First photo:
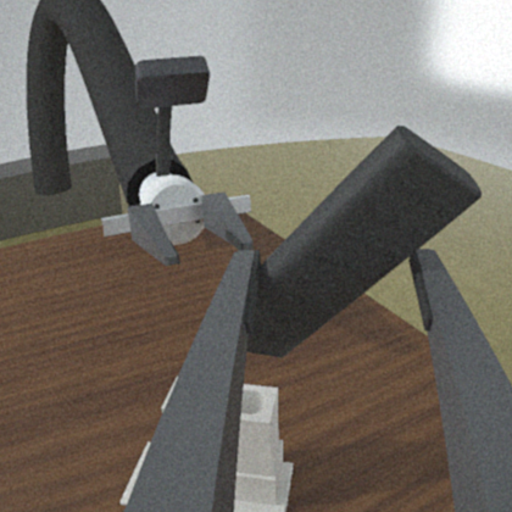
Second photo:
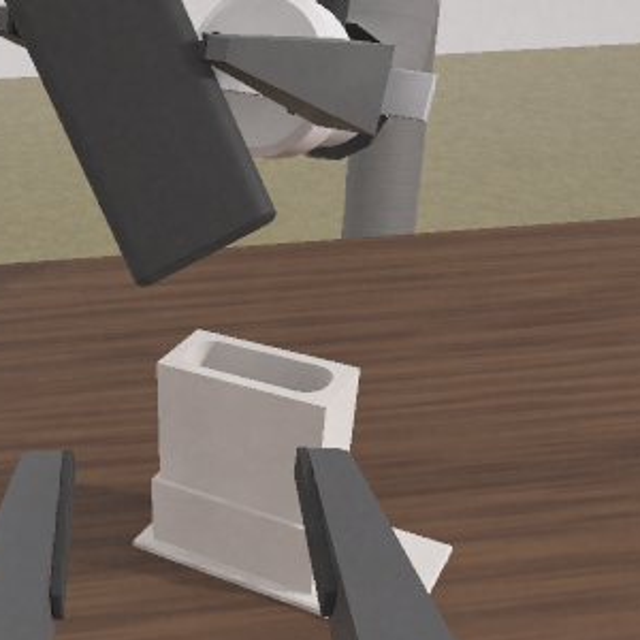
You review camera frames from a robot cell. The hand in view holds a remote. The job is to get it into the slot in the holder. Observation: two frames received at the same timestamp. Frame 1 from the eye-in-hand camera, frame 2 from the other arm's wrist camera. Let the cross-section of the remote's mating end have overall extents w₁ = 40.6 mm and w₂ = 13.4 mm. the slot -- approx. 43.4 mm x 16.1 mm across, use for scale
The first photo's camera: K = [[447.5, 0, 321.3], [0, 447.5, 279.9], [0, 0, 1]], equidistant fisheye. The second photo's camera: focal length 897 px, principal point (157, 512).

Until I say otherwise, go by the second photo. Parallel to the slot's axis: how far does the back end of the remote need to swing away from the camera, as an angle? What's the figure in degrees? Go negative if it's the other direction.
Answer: -29.7
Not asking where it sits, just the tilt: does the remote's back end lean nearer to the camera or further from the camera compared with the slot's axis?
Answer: further
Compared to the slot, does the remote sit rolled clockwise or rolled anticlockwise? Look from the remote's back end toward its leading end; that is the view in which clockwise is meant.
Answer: anticlockwise
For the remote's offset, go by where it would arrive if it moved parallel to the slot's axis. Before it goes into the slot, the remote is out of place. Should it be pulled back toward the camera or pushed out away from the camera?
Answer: Pulled back
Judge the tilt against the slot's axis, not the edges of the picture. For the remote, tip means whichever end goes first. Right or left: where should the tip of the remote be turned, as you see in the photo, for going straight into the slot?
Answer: left
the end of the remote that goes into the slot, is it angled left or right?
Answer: right
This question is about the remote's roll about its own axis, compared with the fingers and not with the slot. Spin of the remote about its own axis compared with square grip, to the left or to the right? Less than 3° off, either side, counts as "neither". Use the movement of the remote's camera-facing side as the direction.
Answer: right
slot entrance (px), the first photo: (220, 398)
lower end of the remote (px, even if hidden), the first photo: (247, 340)
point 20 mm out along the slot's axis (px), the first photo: (216, 365)
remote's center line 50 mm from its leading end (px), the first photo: (318, 276)
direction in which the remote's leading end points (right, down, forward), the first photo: [-0.62, 0.55, 0.56]
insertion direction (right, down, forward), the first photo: [-0.05, 0.88, 0.46]
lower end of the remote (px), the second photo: (206, 252)
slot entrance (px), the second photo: (257, 365)
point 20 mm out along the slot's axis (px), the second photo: (260, 298)
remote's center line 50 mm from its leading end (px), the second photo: (124, 72)
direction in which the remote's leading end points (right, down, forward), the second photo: [0.43, 0.90, 0.09]
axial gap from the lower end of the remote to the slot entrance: 32 mm
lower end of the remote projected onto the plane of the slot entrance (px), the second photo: (205, 362)
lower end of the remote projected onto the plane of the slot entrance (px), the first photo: (250, 394)
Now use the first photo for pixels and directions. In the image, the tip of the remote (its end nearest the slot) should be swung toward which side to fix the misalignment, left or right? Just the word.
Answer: right
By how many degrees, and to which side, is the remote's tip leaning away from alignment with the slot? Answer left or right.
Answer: 31.0 degrees, left
